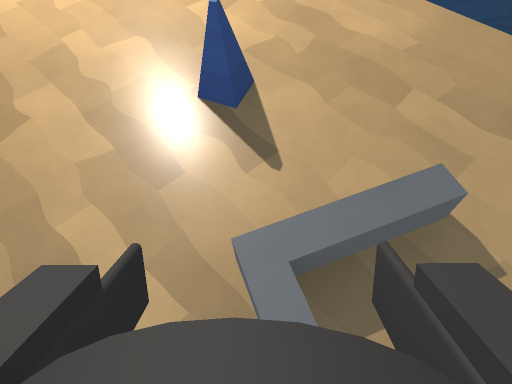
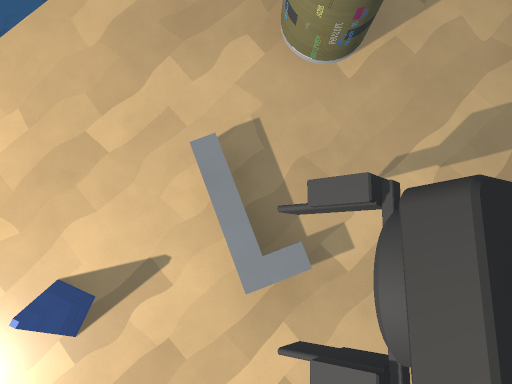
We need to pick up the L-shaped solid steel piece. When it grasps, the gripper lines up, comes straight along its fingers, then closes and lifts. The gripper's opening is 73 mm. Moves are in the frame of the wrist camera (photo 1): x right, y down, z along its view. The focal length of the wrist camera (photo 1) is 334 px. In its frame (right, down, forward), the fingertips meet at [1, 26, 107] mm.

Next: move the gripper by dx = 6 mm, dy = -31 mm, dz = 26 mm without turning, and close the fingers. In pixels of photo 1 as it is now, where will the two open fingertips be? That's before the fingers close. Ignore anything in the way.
[182, 181] and [366, 178]

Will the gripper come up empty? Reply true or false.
true
